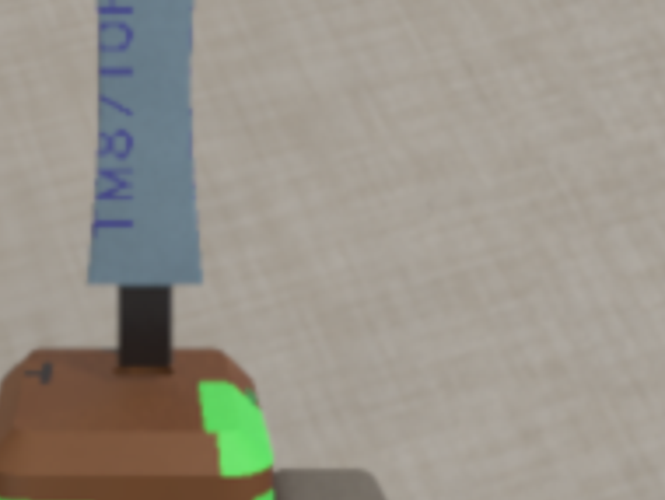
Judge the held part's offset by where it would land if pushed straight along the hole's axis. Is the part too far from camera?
No
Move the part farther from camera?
Yes
